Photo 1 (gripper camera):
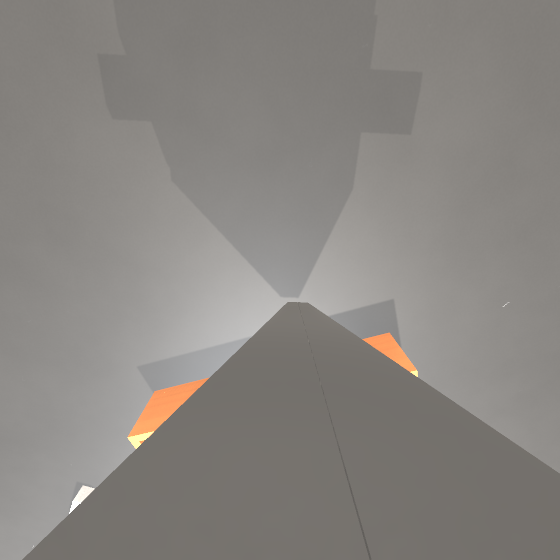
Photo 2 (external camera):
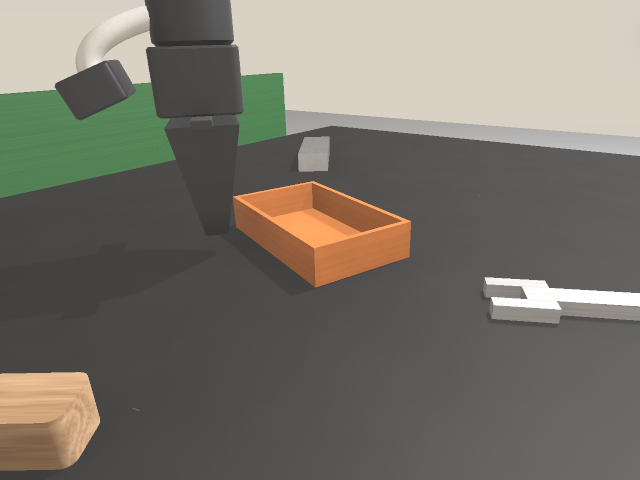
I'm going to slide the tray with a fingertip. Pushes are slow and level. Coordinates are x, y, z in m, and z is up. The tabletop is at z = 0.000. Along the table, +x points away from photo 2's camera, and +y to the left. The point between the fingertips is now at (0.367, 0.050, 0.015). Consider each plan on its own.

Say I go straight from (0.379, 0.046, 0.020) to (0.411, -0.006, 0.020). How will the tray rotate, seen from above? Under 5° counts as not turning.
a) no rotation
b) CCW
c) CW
c

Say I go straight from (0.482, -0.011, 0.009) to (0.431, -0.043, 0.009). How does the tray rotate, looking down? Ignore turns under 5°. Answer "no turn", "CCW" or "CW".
CW

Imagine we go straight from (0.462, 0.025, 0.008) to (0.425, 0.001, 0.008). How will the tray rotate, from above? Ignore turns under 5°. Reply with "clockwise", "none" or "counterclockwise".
none

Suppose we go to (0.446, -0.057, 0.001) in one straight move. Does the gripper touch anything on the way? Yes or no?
Yes

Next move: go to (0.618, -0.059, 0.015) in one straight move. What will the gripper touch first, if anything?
The tray

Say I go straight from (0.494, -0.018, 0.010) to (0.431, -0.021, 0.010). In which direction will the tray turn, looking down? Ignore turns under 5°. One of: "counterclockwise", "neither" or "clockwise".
neither

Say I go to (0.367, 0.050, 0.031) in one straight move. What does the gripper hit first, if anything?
Nothing

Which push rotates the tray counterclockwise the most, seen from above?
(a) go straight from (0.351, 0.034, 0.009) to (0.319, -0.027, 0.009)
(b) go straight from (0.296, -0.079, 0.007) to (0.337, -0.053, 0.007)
(a)
